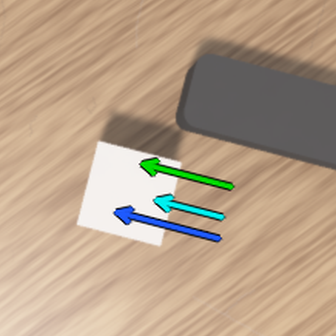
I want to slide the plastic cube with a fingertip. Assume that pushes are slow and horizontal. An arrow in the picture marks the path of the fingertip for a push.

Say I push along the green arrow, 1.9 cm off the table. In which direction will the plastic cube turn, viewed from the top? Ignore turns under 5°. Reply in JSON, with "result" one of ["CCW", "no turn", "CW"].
{"result": "CCW"}
